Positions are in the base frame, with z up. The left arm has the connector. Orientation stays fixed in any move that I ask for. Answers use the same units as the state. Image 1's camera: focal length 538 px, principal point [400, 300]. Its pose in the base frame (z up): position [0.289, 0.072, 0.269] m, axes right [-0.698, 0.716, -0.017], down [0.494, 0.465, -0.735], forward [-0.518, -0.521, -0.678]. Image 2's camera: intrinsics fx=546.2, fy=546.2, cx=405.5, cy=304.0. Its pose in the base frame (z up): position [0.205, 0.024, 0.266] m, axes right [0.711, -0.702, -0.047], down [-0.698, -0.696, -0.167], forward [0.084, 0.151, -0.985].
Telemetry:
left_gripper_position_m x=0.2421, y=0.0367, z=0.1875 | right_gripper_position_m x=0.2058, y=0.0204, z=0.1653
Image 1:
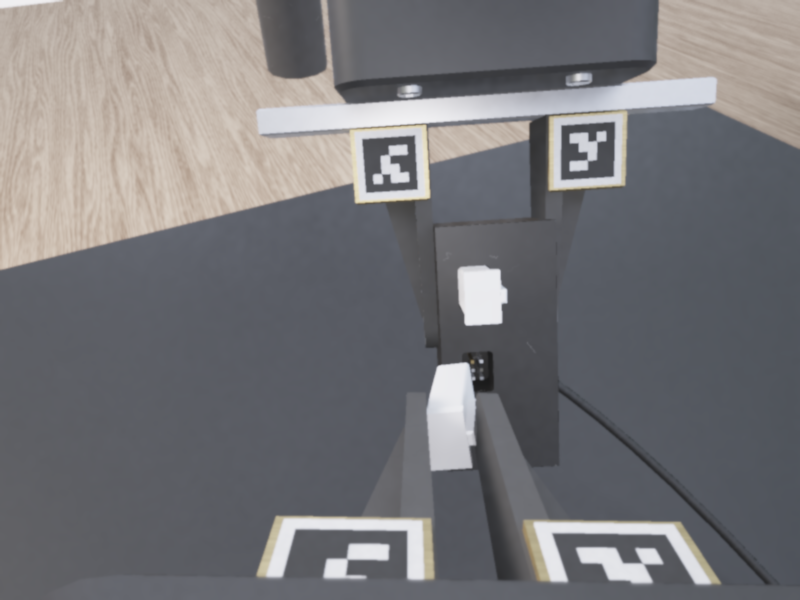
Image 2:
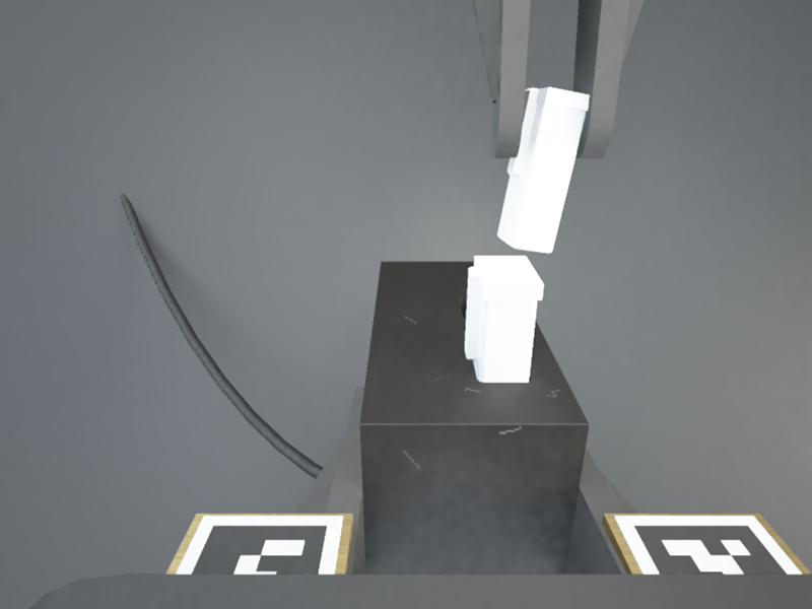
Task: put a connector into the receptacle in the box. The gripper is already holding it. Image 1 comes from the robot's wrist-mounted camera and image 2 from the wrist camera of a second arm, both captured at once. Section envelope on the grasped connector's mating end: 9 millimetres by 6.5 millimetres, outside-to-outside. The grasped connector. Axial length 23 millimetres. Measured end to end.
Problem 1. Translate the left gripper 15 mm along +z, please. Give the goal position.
x=0.2421, y=0.0367, z=0.2025
